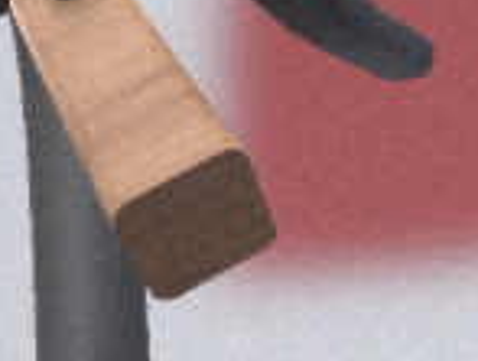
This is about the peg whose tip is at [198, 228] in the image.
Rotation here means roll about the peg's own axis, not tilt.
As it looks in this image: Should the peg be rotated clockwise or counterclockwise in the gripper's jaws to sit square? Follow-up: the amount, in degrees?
Clockwise, 8°
